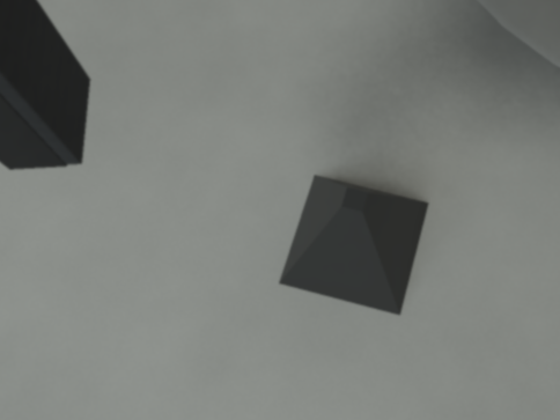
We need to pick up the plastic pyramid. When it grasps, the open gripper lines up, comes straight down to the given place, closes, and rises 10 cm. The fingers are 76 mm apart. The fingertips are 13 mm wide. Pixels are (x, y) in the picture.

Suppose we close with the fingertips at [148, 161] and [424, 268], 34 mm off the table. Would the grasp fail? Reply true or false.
true
